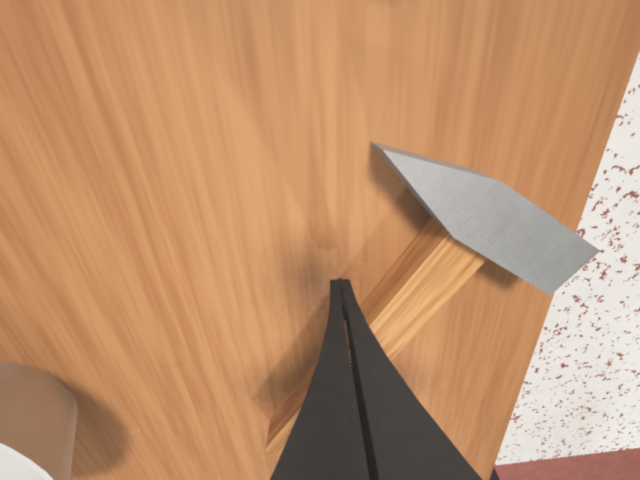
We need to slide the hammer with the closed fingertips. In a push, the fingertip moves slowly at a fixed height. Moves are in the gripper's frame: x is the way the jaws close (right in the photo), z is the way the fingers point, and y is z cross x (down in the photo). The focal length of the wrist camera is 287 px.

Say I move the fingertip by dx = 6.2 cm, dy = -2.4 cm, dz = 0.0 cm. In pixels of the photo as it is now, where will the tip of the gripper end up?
(492, 232)

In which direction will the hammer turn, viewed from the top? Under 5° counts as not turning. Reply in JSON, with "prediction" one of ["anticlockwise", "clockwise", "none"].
{"prediction": "anticlockwise"}
